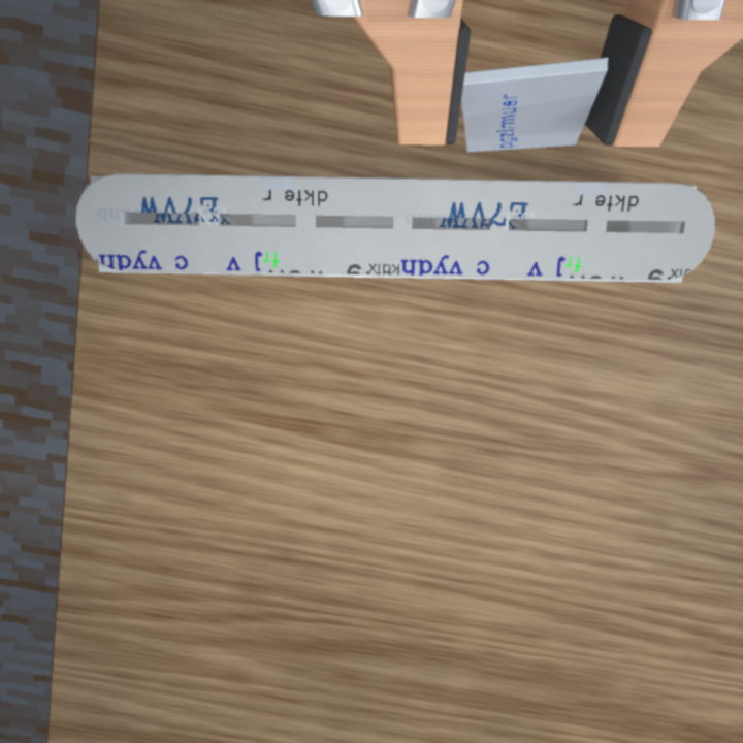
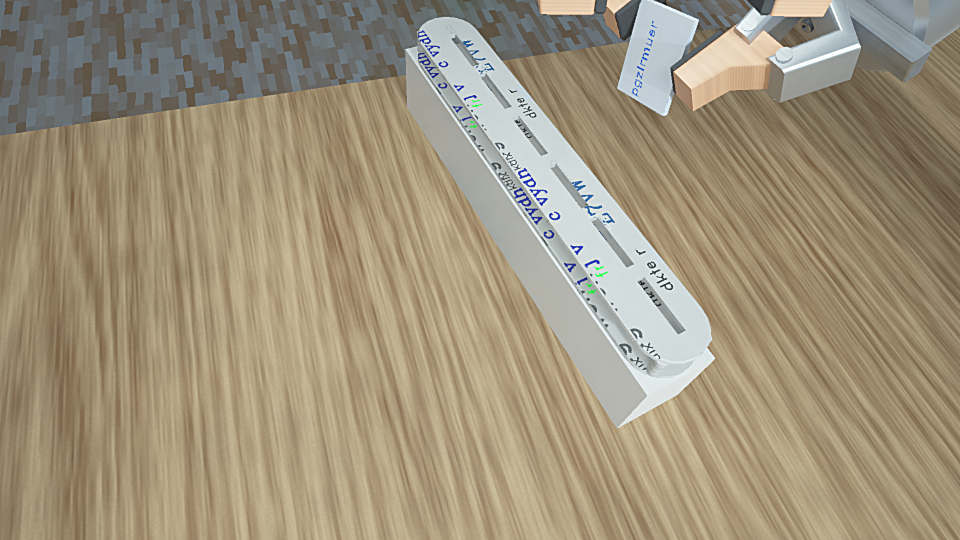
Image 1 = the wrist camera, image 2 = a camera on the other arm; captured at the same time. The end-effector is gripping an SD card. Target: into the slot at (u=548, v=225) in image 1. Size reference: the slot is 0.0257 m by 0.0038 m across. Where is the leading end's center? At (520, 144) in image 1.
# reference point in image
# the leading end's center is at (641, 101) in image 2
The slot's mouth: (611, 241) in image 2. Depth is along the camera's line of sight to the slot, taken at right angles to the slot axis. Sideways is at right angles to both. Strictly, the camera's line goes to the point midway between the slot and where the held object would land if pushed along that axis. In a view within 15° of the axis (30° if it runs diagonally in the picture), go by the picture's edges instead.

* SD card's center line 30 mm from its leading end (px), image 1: (530, 77)
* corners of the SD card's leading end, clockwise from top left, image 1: (467, 143), (575, 135), (575, 145), (467, 152)
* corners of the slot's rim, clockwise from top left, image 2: (589, 219), (597, 216), (634, 264), (626, 267)
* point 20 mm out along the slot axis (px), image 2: (626, 210)
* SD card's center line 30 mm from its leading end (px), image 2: (667, 14)
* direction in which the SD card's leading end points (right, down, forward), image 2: [-0.11, 0.77, 0.63]
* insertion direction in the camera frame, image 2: [-0.08, 0.53, 0.84]
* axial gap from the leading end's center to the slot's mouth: 45.7 mm
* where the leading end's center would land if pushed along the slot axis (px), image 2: (606, 185)
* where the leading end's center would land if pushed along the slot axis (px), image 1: (475, 174)
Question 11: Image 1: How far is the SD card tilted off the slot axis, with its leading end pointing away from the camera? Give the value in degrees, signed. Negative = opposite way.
11
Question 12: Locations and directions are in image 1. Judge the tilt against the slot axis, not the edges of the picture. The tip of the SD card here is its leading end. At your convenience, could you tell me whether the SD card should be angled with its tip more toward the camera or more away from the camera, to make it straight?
Toward
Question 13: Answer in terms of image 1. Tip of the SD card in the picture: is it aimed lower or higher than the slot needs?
lower
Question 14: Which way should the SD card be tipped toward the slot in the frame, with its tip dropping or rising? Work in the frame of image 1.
rising
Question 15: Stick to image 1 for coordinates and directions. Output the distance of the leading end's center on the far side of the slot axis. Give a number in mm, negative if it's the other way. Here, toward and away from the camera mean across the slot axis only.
-18.5
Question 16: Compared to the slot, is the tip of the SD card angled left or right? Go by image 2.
Right.
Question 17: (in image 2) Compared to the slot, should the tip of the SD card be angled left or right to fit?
Left.
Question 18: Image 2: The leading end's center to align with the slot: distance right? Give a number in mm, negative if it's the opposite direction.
11.0
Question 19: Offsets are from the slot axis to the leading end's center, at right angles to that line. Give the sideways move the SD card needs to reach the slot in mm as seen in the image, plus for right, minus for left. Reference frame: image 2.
+11.0 mm
